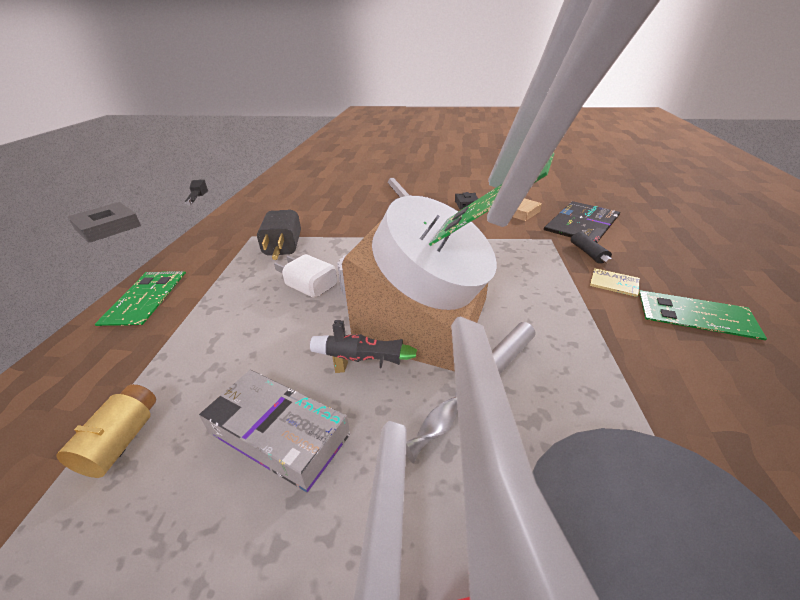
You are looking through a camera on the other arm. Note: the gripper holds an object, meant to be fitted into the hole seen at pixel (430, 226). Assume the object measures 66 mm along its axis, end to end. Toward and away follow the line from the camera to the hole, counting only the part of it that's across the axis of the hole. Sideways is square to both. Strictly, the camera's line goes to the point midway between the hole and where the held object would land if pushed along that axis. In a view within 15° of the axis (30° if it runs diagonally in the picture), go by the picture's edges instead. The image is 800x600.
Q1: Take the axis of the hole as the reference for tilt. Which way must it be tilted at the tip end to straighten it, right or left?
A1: right

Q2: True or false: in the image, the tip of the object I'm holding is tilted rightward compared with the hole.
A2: False

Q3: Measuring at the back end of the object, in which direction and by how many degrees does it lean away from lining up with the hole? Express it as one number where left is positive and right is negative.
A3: -21°

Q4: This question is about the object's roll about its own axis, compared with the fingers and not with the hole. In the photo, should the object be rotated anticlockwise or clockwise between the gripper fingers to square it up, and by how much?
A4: It should be rotated 13° anticlockwise between the fingers.

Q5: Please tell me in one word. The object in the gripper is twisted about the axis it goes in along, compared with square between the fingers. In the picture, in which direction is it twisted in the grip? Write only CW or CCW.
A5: CW

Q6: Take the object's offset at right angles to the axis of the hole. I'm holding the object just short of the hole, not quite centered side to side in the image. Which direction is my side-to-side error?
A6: Rightward.

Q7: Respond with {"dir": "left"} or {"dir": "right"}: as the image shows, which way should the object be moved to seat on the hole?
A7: {"dir": "left"}

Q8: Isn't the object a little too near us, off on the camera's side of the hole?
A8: Yes

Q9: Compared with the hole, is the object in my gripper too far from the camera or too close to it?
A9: It's too close to the camera.

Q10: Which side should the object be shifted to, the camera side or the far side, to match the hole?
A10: The far side, 7 mm.
